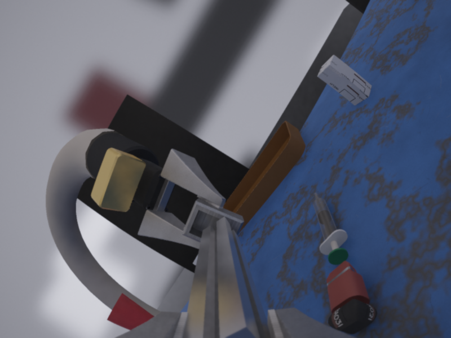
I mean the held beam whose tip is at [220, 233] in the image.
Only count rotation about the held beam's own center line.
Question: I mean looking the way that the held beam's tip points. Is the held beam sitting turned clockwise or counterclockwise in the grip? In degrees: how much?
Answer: 31° counterclockwise

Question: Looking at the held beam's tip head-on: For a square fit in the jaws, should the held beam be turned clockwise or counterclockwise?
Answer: counterclockwise

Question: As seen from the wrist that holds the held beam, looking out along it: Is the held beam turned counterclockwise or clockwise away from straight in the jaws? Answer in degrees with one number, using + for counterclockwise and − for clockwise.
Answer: 31

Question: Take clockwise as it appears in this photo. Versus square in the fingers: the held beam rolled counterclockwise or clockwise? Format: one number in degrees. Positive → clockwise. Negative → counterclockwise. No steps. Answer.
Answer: -31
